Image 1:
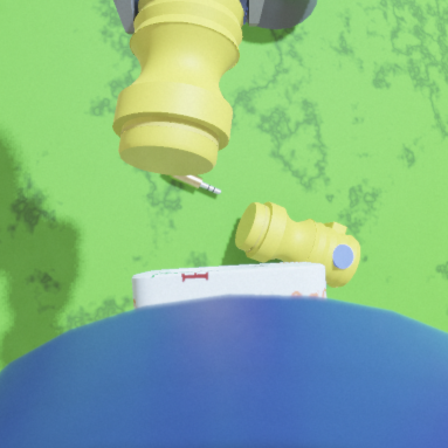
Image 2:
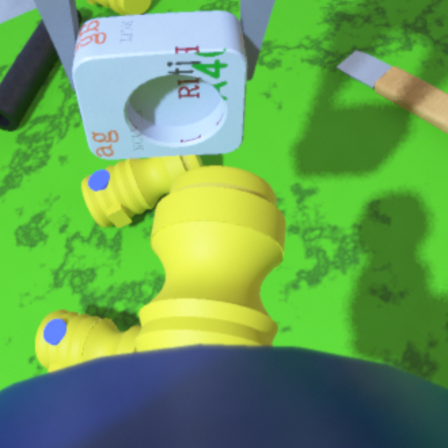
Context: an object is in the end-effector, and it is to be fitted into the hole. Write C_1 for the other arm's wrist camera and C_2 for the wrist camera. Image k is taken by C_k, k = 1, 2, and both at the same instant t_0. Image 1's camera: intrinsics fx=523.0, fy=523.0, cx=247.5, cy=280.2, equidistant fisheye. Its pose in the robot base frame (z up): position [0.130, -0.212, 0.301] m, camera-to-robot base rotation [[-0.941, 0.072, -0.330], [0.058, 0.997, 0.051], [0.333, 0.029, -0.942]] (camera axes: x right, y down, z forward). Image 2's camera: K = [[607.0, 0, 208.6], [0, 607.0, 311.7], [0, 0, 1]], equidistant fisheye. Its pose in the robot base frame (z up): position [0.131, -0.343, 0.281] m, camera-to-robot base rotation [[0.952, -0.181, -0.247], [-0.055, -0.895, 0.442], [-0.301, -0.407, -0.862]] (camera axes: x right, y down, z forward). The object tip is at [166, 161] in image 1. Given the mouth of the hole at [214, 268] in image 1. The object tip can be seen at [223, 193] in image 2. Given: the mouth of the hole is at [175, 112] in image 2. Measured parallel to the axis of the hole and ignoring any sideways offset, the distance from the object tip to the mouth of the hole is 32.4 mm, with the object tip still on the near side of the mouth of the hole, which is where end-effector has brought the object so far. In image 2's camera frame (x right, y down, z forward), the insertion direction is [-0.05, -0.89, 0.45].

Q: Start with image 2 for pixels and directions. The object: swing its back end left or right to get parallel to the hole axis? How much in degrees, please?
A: Right, 10 degrees
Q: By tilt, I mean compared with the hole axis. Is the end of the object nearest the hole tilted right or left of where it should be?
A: right
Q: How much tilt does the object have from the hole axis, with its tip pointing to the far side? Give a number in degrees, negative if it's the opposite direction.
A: -8
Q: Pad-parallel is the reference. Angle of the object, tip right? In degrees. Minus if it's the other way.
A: 9
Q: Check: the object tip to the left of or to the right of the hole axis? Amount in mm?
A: Right, 13 mm
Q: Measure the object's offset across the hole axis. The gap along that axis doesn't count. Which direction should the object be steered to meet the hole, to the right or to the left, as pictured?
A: It should be steered to the left.
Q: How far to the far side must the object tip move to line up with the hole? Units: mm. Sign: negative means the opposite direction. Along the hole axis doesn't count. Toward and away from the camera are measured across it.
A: 0
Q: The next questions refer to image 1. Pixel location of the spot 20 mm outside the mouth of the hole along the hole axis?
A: [211, 200]
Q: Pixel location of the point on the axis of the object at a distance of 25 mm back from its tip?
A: [178, 86]
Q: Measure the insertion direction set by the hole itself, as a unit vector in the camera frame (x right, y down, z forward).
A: [0.06, 1.00, 0.06]
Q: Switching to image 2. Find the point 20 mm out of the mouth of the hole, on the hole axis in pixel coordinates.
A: [177, 160]
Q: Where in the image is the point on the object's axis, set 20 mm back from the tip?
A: [216, 258]
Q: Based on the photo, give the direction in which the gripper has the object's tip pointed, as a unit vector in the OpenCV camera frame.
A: [0.11, -0.94, 0.32]
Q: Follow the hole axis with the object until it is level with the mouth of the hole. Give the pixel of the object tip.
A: [216, 111]
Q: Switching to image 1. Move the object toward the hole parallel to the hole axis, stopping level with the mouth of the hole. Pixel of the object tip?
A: [172, 270]
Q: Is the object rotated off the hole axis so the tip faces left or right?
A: Left
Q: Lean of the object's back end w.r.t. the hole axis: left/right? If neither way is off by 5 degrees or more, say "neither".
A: Right
